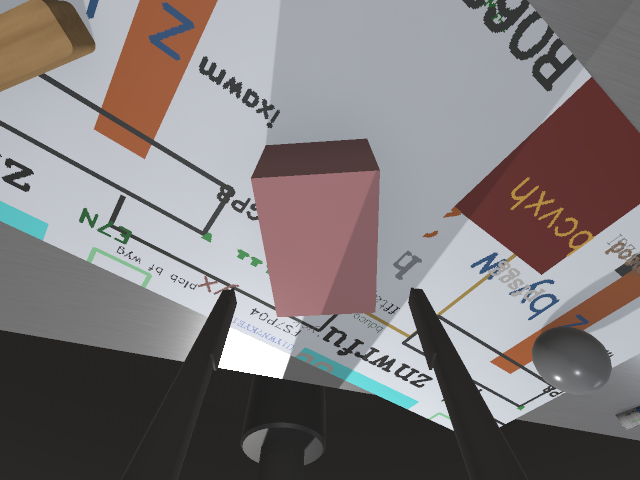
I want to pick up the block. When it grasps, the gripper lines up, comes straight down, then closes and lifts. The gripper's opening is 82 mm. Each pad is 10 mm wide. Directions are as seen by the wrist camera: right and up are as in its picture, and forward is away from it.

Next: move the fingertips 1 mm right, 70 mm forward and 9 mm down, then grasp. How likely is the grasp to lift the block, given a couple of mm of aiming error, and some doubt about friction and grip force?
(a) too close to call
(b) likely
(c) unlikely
a

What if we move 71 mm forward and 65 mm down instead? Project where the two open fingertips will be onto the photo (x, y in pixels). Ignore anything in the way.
[261, 373] and [381, 373]

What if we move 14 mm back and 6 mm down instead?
[226, 315] and [417, 315]
